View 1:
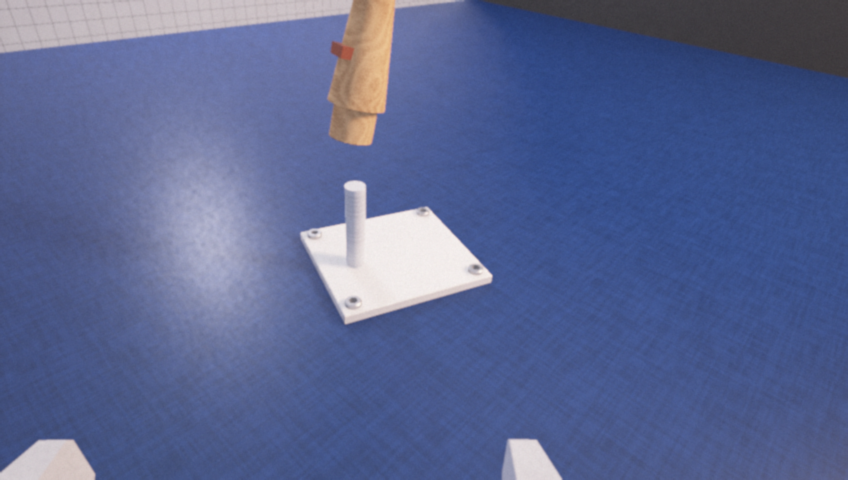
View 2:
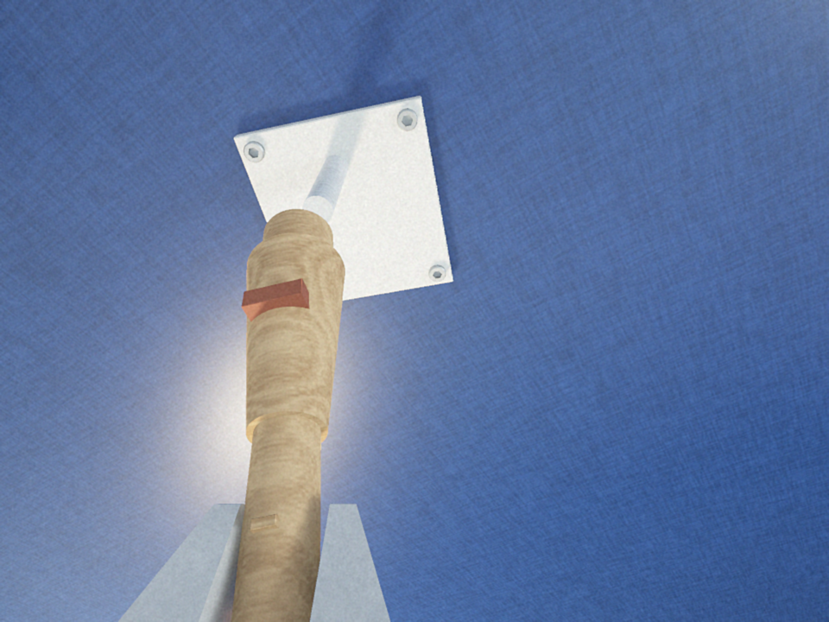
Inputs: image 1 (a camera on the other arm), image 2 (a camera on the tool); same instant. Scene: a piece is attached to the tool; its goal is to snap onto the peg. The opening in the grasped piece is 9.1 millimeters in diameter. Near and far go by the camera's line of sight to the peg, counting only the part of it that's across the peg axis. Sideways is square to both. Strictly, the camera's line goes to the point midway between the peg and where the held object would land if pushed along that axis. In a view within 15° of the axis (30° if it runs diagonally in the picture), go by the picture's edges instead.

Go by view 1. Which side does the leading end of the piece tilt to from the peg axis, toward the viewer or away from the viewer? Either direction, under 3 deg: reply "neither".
toward
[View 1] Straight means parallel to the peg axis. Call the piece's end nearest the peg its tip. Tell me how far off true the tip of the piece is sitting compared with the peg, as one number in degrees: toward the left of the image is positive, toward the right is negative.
10°
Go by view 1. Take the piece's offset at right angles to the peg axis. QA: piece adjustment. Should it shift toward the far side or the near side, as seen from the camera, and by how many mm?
Far side, 1.1 mm
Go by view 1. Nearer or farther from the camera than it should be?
nearer
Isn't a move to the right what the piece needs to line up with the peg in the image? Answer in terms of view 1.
Yes
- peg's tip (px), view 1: [355, 186]
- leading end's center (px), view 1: [350, 138]
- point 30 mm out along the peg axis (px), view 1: [354, 114]
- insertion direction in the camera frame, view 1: [-0.07, 0.82, 0.57]
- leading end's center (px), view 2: [299, 236]
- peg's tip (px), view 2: [317, 210]
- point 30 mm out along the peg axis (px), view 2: [296, 261]
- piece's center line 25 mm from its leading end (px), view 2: [294, 310]
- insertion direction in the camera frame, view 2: [-0.01, -0.56, 0.83]
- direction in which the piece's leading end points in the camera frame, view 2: [-0.13, -0.71, 0.69]
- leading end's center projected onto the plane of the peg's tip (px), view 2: [313, 204]
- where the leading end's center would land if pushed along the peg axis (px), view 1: [351, 187]
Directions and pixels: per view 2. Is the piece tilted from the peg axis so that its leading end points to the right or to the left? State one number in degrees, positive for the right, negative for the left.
-12
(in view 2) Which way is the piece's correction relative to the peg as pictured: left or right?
Right
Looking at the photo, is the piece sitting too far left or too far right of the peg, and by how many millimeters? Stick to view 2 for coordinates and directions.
Too far left, 1.6 mm
